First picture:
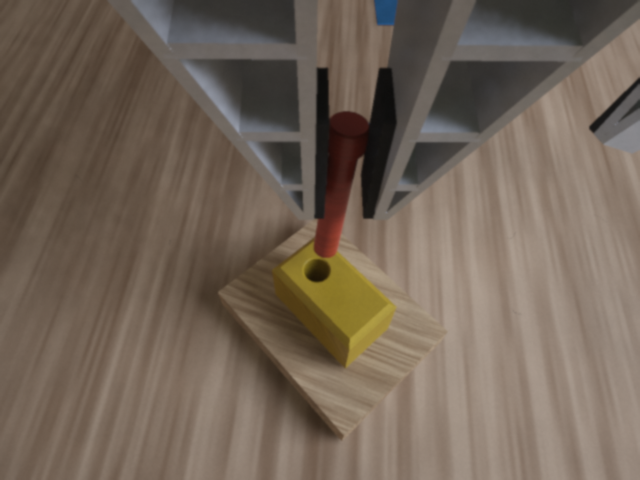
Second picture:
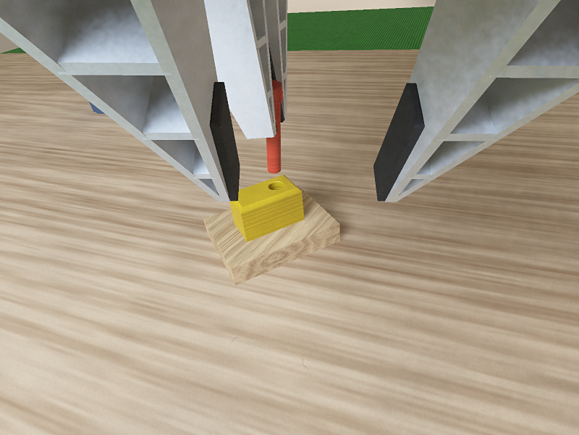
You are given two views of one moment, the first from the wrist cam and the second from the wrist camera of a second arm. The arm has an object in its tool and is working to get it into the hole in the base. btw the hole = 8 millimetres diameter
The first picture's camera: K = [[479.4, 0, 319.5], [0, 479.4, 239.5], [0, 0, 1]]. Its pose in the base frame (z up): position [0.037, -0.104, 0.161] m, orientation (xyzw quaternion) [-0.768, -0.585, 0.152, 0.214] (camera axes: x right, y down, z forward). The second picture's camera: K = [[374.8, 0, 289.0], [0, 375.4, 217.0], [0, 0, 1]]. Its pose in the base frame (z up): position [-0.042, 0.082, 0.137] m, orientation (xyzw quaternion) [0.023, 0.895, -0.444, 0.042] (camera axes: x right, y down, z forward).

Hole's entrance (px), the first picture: (316, 269)
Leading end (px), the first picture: (325, 248)
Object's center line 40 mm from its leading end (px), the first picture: (346, 138)
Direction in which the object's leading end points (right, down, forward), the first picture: [-0.11, 0.61, 0.79]
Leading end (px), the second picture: (274, 169)
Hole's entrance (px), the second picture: (275, 185)
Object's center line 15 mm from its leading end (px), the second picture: (273, 143)
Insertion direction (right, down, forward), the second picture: [0.10, 0.79, 0.60]
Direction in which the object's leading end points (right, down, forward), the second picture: [-0.01, 0.72, 0.70]
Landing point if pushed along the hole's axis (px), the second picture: (276, 188)
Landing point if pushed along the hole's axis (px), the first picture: (324, 266)
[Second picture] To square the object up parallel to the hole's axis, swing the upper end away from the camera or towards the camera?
Away
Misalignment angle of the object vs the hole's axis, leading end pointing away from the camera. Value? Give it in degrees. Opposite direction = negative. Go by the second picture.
8
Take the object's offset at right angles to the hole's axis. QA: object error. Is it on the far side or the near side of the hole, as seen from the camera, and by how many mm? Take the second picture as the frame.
Near side, 2.6 mm
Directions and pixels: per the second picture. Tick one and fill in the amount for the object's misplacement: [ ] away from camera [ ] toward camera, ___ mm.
Toward camera, 2.6 mm
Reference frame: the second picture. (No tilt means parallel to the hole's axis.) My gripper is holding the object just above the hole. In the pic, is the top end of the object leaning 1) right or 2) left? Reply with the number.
1
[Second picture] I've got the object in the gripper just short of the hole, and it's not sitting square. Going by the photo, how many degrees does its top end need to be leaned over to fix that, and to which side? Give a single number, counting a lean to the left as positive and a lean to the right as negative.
5°
